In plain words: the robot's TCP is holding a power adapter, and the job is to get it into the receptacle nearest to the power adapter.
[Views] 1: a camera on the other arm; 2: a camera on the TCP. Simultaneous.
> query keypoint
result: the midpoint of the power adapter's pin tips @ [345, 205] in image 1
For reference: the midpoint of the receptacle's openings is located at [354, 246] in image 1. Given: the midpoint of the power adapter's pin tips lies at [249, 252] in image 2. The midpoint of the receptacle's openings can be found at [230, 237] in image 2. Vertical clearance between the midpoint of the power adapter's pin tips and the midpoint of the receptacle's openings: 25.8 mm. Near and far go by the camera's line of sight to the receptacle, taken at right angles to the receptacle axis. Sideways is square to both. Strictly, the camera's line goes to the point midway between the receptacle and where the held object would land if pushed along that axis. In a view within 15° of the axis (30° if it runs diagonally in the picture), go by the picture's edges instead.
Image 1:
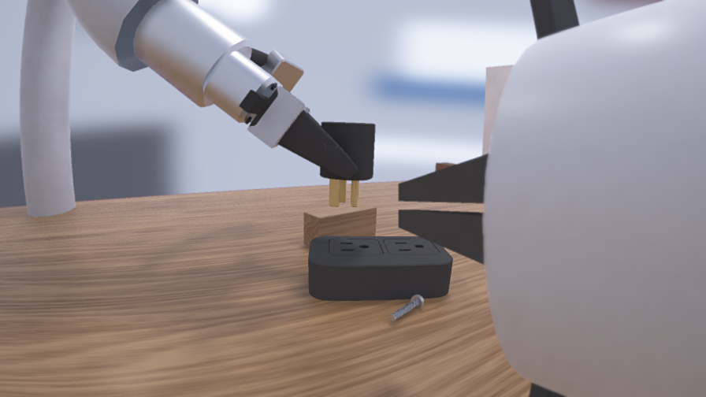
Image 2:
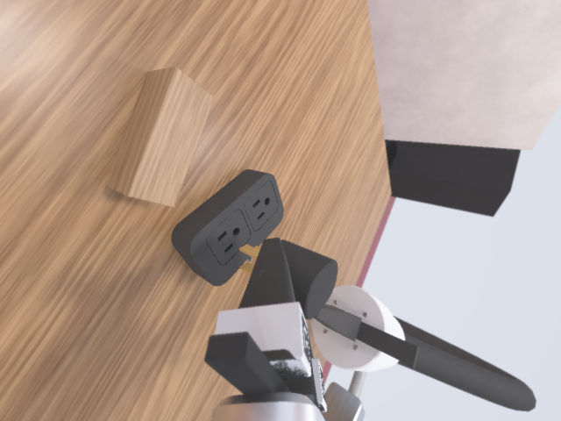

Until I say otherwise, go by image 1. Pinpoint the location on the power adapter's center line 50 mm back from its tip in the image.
[348, 125]

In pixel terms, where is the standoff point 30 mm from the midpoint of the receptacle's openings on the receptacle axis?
[356, 200]

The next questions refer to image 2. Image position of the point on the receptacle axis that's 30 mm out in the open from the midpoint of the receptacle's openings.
[262, 252]

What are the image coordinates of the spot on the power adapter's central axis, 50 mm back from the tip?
[320, 288]

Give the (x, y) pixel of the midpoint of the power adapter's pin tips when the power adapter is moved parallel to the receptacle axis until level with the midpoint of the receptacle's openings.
[221, 239]

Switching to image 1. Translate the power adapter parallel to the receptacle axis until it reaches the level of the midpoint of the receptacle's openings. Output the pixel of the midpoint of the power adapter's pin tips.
[344, 244]

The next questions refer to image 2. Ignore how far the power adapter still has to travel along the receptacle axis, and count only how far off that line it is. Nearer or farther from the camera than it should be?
nearer

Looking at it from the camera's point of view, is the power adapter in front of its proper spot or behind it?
front

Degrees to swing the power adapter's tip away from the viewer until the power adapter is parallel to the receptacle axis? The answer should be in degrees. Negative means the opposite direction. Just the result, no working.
+1

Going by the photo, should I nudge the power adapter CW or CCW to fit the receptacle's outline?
Nudge it 23° CCW.
